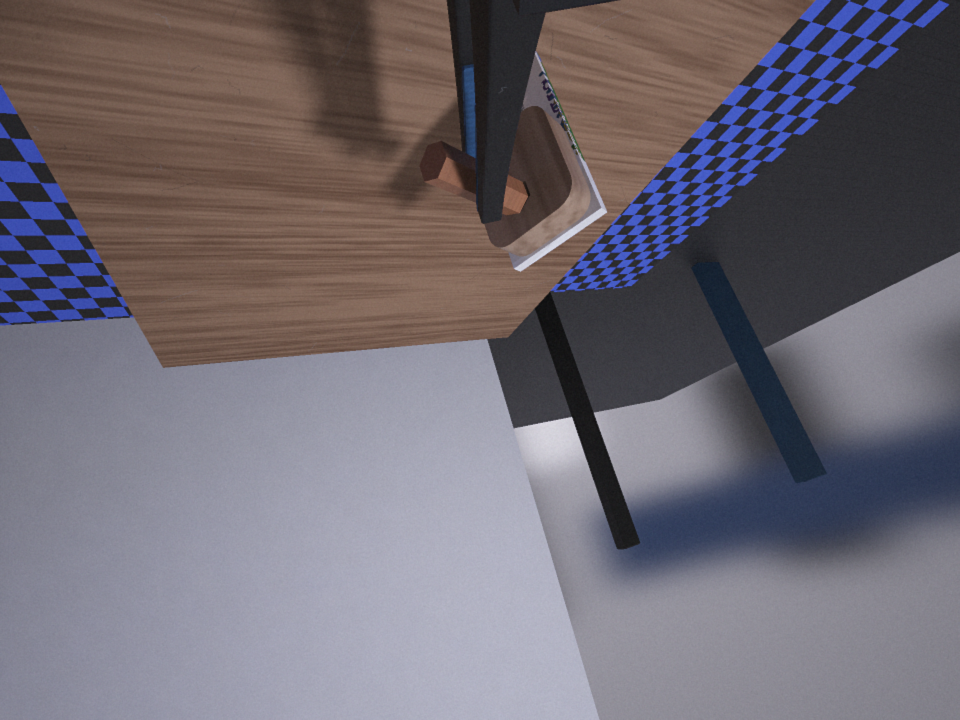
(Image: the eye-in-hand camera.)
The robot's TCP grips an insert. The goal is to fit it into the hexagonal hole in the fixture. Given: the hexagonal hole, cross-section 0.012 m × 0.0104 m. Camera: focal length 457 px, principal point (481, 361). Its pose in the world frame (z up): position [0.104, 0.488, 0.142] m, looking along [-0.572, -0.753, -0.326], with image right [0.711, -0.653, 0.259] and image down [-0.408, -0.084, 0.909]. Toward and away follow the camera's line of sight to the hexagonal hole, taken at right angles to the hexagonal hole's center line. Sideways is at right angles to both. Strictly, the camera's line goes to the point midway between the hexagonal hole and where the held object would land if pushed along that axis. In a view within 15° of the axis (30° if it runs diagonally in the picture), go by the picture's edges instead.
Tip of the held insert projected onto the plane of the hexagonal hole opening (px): (524, 205)
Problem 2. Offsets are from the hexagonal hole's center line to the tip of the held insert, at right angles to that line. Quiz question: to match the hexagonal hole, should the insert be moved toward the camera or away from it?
Away from it
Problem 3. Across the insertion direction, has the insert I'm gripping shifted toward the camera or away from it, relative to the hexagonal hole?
It has shifted toward the camera.
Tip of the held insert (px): (514, 198)
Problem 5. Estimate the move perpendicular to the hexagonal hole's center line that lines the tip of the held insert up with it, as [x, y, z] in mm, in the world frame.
[-2.0, 0.0, -5.1]
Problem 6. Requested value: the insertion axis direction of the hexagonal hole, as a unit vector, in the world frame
[0.00, -1.00, 0.00]
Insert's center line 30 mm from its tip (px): (448, 168)
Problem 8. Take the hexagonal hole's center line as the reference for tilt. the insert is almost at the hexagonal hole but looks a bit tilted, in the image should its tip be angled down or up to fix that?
its tip should be angled down.
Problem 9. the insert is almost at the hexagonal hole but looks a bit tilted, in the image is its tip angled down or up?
its tip is angled up.
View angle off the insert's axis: 44°
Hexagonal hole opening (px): (516, 197)
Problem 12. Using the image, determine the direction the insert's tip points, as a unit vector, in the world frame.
[0.06, -1.00, -0.03]
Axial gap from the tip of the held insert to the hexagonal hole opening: 6.1 mm
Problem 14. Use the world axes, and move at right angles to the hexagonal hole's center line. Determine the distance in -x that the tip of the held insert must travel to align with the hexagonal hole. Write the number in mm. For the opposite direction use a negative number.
+2.0
